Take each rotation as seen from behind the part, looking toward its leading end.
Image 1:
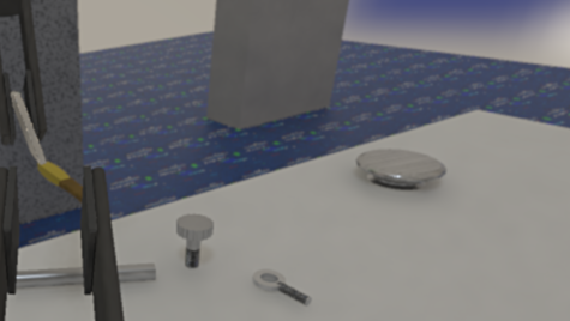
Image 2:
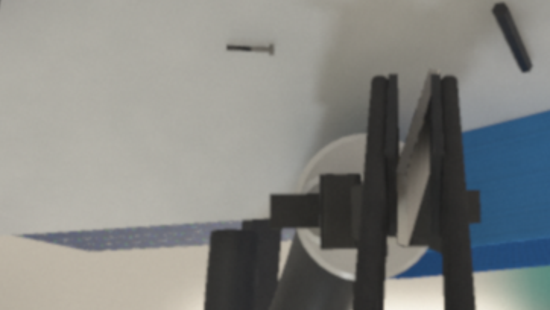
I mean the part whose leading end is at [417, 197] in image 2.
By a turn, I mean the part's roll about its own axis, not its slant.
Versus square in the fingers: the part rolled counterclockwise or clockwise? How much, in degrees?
clockwise, 15°

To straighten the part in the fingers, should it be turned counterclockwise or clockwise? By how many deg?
counterclockwise, 15°
